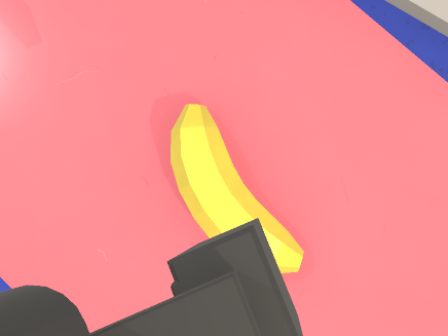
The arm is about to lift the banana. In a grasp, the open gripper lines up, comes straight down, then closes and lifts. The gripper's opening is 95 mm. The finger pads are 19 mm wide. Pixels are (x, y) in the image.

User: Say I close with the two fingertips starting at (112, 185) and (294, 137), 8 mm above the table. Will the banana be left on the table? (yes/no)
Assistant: no
